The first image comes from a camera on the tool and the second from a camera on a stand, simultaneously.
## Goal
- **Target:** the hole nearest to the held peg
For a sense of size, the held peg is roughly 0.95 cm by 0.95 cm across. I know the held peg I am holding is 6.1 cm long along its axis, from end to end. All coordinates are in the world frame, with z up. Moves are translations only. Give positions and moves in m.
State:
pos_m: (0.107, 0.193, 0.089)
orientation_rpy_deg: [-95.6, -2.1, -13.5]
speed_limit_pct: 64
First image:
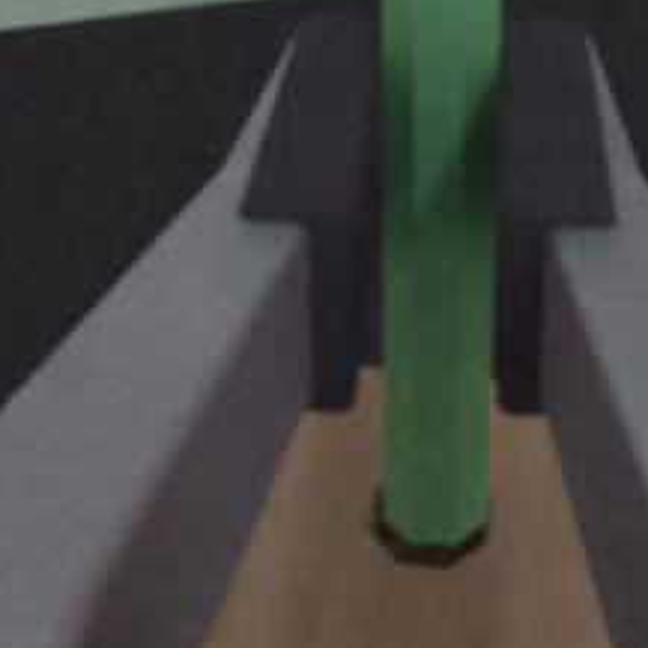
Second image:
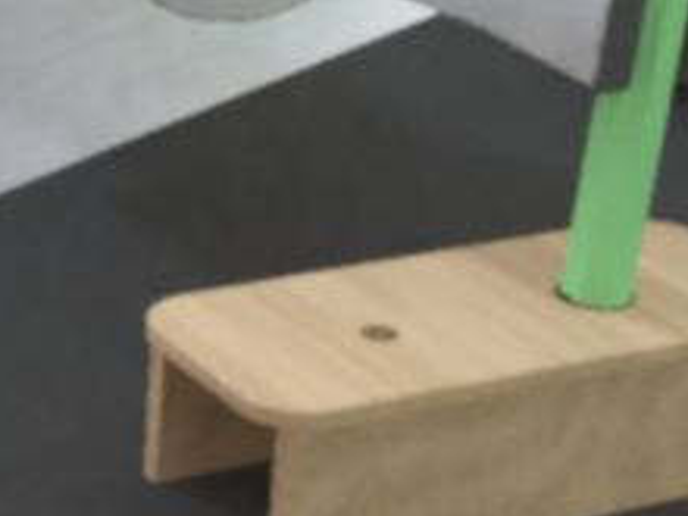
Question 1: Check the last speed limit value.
64%
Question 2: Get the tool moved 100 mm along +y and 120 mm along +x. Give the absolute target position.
(0.227, 0.293, 0.089)
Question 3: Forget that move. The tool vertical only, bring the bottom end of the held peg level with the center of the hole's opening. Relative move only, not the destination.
(0.000, 0.000, -0.001)
